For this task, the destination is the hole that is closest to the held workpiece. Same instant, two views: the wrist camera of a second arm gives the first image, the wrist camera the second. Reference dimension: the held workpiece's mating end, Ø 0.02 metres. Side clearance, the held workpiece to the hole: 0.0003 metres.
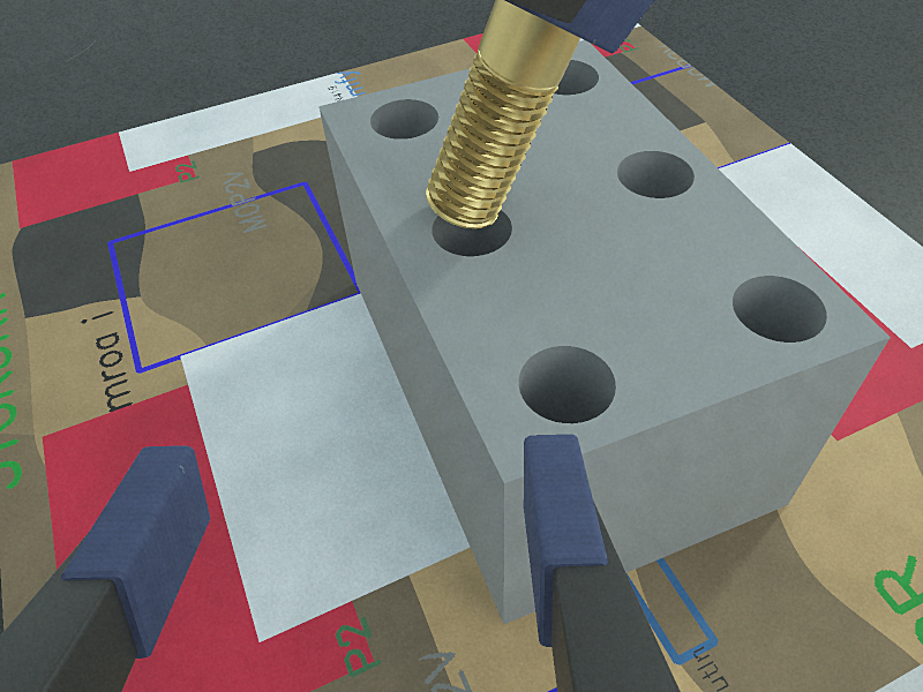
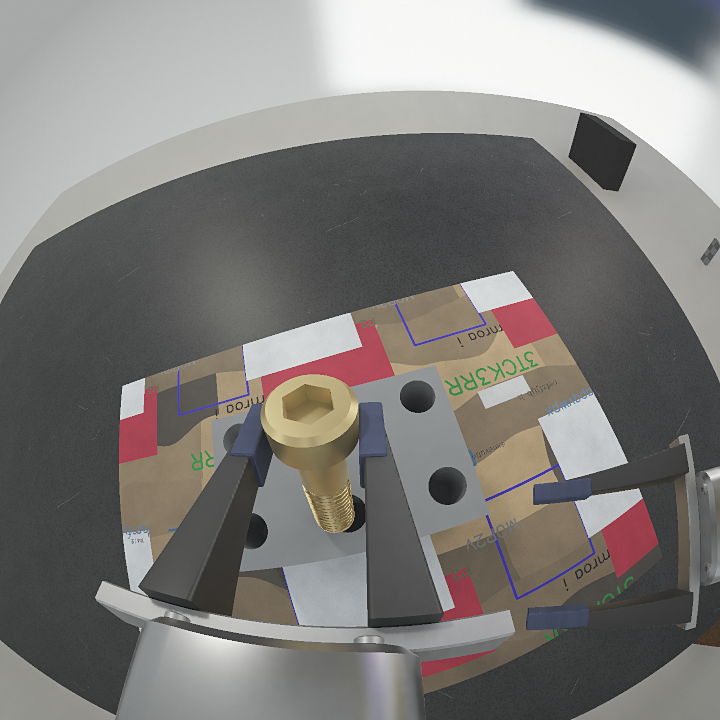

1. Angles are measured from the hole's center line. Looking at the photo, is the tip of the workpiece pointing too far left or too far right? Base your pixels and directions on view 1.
It's pointing too far left.
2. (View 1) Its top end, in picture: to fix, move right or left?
left
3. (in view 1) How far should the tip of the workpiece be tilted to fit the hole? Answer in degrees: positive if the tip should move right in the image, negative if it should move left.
+21°
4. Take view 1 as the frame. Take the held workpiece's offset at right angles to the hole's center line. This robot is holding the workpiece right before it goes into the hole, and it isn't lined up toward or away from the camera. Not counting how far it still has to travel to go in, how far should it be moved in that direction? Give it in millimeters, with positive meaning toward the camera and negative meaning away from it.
+5.3 mm
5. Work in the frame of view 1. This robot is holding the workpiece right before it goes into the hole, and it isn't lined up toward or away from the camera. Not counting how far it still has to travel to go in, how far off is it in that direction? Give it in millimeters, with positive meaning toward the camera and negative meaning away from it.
-5.3 mm
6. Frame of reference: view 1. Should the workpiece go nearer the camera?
Yes
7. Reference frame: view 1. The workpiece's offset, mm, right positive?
-2.5 mm
